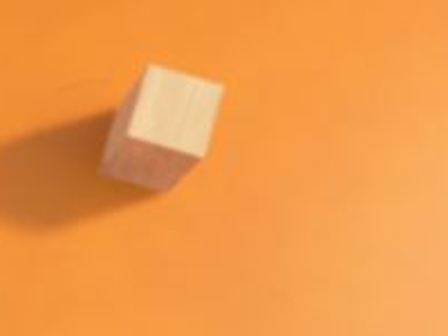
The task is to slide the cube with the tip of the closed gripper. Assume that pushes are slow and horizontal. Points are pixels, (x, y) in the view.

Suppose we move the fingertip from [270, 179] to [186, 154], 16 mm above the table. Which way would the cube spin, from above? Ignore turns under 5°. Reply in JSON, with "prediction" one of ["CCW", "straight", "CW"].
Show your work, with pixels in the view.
In the view, it goes mostly left.
The center of mass is at [158, 131]. Projected to the push's height, it's at [167, 120].
The push's line passes below the center of mass.
Pushing left, below the center of mass, turns it clockwise.
Answer: {"prediction": "CW"}
